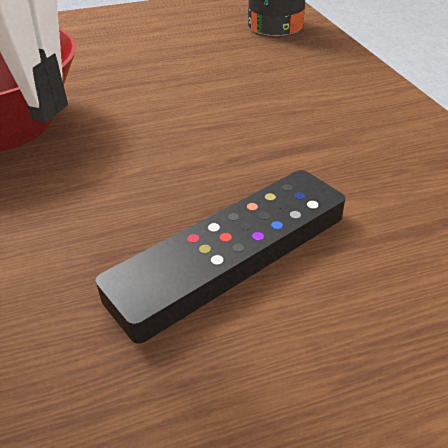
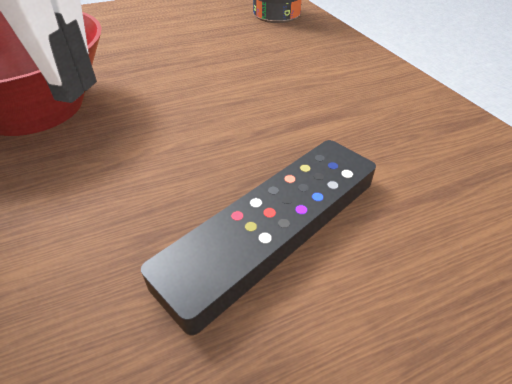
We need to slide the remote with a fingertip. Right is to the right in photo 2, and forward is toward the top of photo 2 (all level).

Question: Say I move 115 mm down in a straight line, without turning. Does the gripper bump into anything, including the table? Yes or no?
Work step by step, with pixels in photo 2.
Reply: Path of the gripper's tip: (76, 90) to (134, 246)
Height above the table: 102 mm to -13 mm
After 103 mm, a finger hits the table at (116, 243).
Answer: Yes
